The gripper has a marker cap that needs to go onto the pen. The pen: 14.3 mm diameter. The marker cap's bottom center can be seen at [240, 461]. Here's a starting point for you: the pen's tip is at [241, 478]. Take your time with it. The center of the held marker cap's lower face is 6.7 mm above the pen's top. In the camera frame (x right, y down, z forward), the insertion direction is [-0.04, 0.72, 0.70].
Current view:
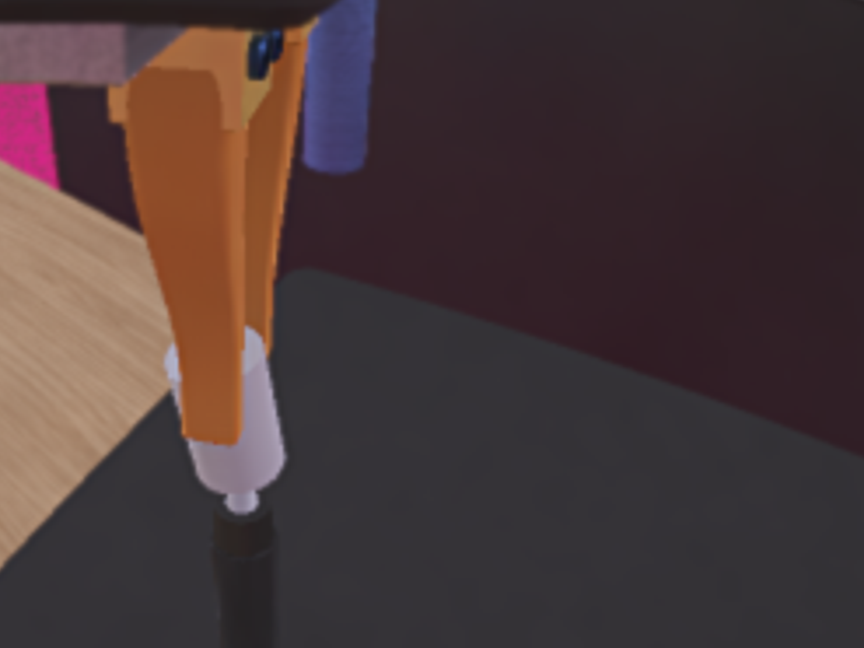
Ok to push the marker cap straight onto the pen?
No. Tilt the marker cap's top 8° right, pivoting on its bottom. Shift the marker cap 1.6 mm away from the camera. Then push it straight on.
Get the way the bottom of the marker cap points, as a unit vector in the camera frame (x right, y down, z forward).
[0.11, 0.69, 0.71]
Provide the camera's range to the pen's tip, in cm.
17.8 cm
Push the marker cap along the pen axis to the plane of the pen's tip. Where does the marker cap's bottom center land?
[241, 484]
